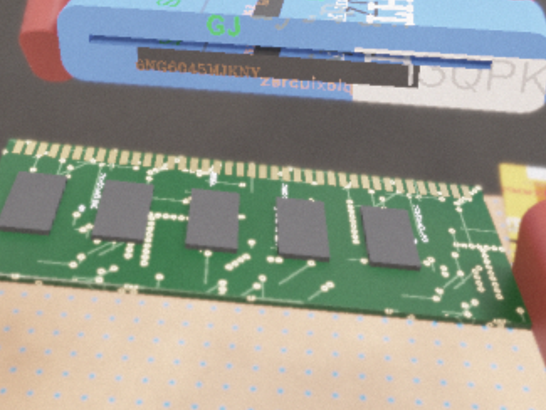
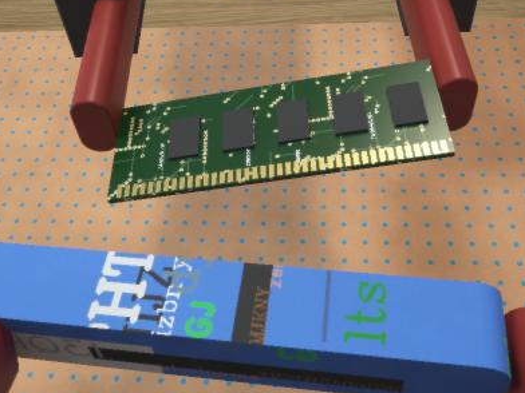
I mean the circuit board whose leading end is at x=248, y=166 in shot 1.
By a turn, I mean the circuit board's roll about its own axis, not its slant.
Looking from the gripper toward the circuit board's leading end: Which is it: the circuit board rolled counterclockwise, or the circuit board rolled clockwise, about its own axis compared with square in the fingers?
Clockwise
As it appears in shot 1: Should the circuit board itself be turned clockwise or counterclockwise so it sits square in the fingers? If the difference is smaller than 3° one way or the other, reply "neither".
Counterclockwise
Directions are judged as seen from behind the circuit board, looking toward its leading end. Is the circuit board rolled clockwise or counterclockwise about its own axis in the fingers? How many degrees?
Clockwise, 8°
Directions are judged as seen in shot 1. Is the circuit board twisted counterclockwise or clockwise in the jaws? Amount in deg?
Clockwise, 8°
